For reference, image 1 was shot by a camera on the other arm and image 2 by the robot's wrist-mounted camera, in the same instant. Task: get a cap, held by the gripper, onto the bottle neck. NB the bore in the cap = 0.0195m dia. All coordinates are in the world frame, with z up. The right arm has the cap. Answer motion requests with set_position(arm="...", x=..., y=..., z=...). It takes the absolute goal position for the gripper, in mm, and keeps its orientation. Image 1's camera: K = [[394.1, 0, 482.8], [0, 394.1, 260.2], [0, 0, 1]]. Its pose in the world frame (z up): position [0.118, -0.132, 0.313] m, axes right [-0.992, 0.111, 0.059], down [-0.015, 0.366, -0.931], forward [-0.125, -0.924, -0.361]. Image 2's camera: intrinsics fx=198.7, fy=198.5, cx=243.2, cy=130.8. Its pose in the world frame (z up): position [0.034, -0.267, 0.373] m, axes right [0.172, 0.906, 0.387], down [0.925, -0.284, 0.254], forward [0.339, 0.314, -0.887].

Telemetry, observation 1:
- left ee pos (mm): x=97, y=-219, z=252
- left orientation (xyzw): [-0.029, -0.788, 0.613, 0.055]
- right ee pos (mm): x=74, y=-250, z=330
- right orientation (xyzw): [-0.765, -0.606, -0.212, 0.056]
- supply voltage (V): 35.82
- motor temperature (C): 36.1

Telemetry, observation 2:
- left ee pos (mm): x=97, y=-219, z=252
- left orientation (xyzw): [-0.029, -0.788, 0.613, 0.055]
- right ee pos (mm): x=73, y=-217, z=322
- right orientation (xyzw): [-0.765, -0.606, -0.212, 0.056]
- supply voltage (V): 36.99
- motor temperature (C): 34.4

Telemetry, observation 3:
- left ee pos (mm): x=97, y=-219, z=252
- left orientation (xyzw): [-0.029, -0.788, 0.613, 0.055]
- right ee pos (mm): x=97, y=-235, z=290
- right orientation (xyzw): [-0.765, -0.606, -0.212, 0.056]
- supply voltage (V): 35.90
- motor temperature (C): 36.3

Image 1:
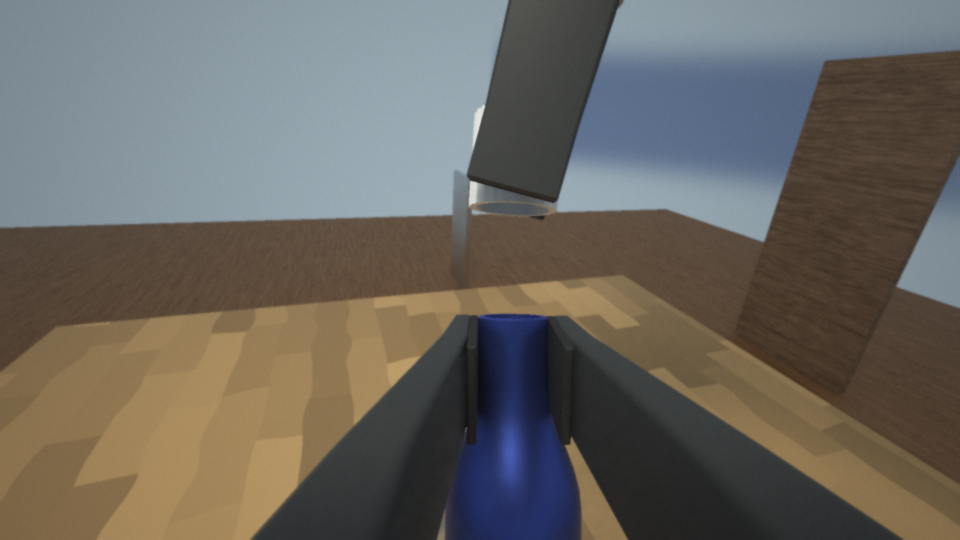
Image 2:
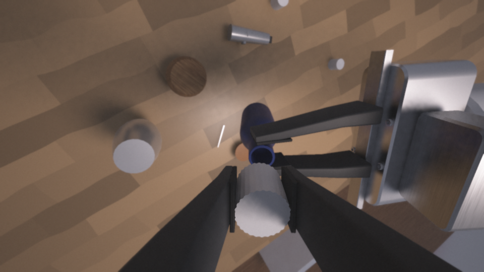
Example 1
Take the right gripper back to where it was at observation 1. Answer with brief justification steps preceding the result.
Now at x=97, y=-235, z=290
Move by x=-23, y=-15, z=40
x: 97 - 23 = 74
y: -235 - 15 = -250
z: 290 + 40 = 330
=> set_position(arm="right", x=74, y=-250, z=330)

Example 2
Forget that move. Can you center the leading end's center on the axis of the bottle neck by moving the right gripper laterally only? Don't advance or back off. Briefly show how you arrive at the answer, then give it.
Now at x=97, y=-235, z=290
Move by x=0, y=3, z=1
x: 97 + 0 = 97
y: -235 + 3 = -232
z: 290 + 1 = 291
=> set_position(arm="right", x=97, y=-232, z=291)

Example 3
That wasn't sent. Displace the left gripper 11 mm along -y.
set_position(arm="left", x=97, y=-230, z=252)
